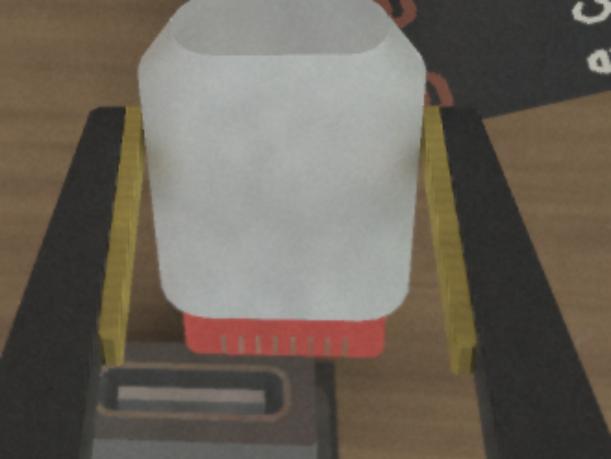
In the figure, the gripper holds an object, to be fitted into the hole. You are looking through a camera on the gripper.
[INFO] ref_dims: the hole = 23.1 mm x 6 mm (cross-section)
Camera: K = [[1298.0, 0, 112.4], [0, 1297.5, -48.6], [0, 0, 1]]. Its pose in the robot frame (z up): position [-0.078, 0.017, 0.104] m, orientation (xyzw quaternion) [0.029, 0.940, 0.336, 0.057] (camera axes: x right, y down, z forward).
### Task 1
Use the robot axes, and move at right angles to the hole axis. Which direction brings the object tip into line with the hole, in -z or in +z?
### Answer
-z

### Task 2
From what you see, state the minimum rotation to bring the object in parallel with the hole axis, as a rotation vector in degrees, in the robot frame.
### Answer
[0, 0, 0]

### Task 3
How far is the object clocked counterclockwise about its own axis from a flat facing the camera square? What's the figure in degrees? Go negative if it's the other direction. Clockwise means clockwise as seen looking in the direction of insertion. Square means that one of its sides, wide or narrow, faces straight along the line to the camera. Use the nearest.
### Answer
0

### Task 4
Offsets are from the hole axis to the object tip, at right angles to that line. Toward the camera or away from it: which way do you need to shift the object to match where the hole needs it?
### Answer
Away

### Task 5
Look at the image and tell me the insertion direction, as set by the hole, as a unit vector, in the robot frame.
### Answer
[0.00, 1.00, 0.00]

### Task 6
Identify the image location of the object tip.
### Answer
[284, 335]

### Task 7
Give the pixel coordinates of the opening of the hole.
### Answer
[190, 390]

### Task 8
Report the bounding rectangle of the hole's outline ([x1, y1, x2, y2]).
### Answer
[98, 367, 284, 415]

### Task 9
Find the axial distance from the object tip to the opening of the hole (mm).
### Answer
13.1 mm

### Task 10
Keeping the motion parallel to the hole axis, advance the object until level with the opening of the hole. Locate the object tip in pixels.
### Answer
[285, 398]

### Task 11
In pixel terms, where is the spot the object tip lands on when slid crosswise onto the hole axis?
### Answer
[184, 328]
